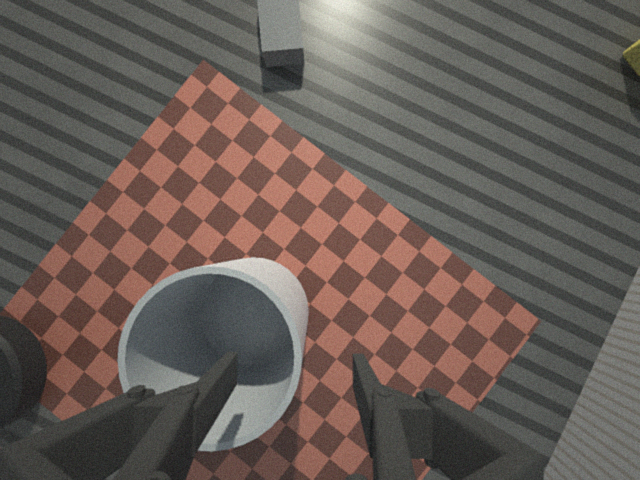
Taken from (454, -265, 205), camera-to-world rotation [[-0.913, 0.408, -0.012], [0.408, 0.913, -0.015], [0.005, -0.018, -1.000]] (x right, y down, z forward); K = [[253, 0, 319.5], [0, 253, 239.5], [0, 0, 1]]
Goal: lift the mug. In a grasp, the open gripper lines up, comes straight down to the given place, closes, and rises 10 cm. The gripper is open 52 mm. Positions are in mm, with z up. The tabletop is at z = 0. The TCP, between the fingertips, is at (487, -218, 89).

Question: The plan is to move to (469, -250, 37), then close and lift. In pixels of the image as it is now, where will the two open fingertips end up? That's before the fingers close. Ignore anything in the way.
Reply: (268, 274) and (346, 275)

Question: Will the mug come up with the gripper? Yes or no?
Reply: No

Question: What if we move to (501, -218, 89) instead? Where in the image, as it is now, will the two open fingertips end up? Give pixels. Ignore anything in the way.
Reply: (208, 381) and (323, 382)

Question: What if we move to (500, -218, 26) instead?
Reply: (249, 332) and (323, 332)

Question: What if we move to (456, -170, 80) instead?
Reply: (341, 425) and (448, 426)

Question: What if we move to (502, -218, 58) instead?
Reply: (230, 352) and (321, 353)

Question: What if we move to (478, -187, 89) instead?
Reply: (282, 423) and (398, 424)

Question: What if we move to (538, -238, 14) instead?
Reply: (196, 324) and (265, 325)

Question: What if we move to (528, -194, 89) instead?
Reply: (174, 457) and (290, 458)
